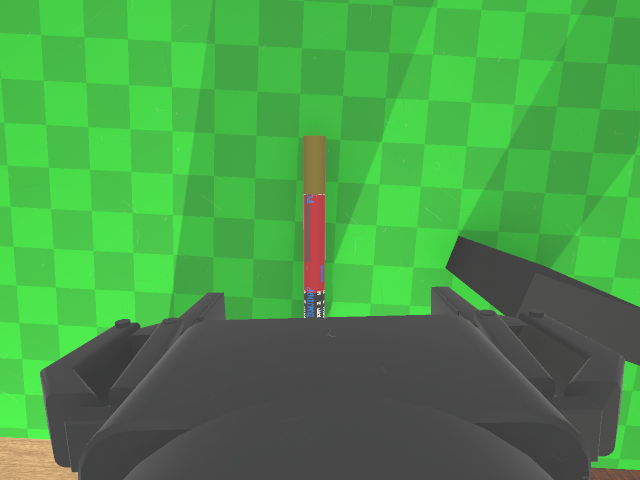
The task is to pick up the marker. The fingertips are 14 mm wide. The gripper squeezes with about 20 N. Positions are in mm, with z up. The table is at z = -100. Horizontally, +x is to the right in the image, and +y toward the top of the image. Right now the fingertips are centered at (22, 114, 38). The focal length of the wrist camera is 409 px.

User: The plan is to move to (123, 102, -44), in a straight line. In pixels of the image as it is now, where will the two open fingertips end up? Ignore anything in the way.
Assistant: (421, 283) and (560, 279)

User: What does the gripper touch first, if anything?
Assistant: The tall block

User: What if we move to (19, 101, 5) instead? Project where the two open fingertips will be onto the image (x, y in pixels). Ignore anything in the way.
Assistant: (236, 312) and (406, 307)

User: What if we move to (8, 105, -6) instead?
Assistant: (219, 297) and (382, 292)

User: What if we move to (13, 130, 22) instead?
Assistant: (212, 263) and (403, 258)

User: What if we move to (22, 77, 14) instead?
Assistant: (240, 365) and (414, 361)

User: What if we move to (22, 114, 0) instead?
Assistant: (243, 283) and (411, 279)

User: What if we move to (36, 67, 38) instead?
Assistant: (262, 412) and (458, 407)

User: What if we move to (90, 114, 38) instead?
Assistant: (389, 309) and (596, 303)

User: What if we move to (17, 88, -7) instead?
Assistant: (238, 327) and (397, 323)
